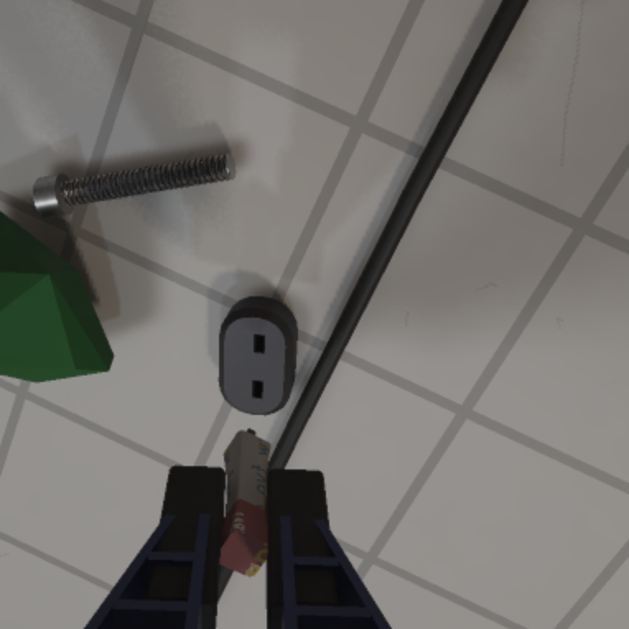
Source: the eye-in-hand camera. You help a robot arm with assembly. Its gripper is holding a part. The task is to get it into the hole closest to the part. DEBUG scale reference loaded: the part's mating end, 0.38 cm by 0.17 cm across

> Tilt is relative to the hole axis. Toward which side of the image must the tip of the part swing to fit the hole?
Right
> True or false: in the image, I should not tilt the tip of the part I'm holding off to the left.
True
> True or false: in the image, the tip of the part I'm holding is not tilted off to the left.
False
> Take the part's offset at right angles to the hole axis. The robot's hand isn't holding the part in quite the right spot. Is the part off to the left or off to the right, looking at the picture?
It's off to the right.
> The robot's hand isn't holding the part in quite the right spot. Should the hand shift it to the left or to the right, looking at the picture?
It should shift it to the left.
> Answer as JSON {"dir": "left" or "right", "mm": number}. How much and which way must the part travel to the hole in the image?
{"dir": "left", "mm": 1.7}
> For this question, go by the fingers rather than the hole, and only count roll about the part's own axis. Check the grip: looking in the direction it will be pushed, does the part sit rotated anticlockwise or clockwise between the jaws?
It sits rotated clockwise between the jaws.
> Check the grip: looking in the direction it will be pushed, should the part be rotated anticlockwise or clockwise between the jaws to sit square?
It should be rotated anticlockwise between the jaws.
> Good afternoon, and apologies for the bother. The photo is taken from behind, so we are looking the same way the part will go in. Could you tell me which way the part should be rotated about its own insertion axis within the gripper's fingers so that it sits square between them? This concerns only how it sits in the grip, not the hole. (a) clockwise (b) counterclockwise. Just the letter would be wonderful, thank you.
b
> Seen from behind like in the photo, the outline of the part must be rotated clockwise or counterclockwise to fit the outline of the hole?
counterclockwise
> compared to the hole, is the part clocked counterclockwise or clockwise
clockwise
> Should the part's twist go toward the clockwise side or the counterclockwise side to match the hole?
counterclockwise
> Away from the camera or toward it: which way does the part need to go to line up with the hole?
away
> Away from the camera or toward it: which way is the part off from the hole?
toward
